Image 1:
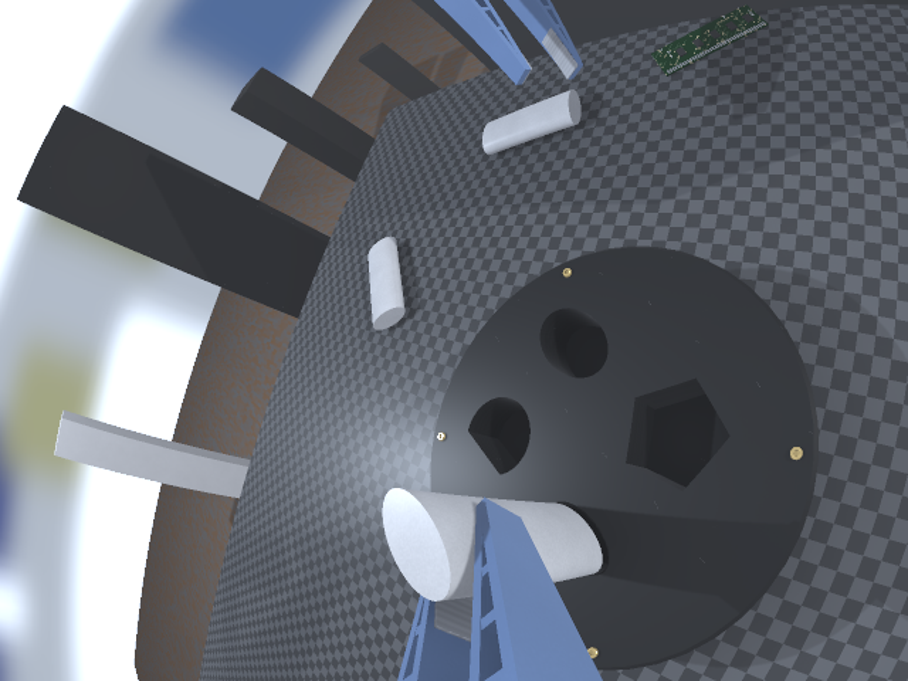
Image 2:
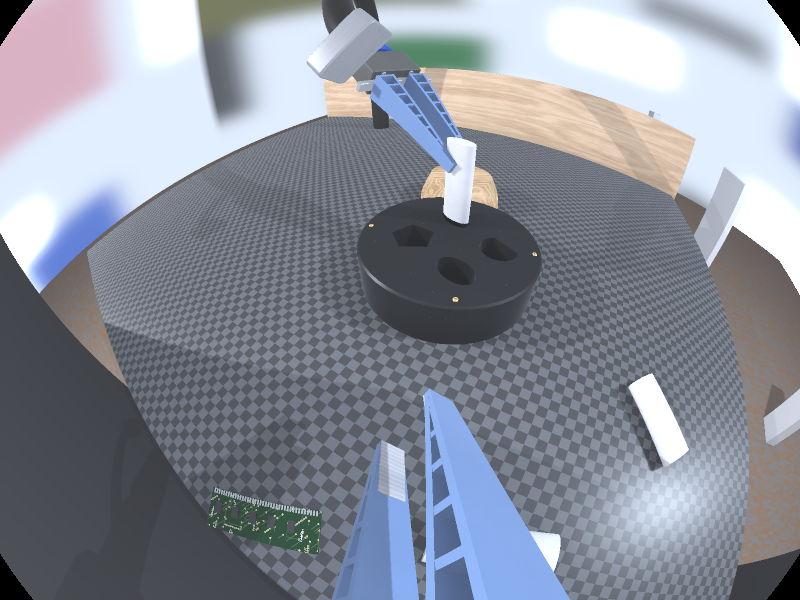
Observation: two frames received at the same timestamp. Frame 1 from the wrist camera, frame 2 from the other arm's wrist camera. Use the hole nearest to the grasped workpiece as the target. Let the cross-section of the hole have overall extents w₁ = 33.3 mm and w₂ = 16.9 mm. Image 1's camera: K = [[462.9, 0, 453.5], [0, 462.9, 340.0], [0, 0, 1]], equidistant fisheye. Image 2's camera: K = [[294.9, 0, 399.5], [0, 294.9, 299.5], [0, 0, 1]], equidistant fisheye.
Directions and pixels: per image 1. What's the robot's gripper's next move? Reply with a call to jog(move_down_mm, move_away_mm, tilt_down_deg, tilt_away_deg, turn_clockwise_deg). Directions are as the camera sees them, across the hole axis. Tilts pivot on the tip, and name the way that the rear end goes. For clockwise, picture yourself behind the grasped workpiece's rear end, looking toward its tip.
jog(0.0, -0.1, 0, 0, 0)
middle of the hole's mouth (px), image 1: (577, 537)
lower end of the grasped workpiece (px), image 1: (571, 538)
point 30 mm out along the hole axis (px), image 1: (533, 540)
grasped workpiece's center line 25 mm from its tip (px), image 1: (535, 540)
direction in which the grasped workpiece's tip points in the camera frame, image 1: [0.68, 0.31, 0.67]
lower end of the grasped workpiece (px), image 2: (455, 216)
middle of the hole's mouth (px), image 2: (455, 219)
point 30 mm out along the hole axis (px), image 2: (457, 193)
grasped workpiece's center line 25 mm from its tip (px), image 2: (457, 194)
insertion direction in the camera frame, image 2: [0.03, 0.69, 0.72]
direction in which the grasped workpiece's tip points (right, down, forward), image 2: [0.03, 0.69, 0.72]
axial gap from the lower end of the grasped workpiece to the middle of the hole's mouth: 4 mm
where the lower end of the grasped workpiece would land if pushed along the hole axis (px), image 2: (455, 219)
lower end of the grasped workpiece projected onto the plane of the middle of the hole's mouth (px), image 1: (576, 537)
